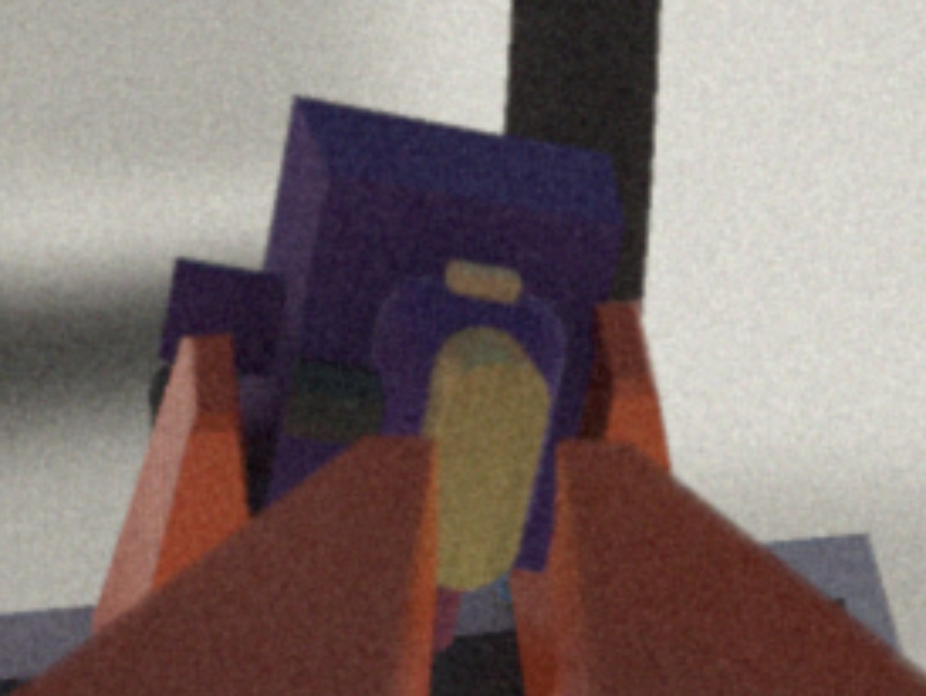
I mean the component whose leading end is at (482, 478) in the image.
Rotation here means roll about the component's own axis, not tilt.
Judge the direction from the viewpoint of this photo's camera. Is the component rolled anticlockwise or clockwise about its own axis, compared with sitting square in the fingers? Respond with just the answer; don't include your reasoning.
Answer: clockwise
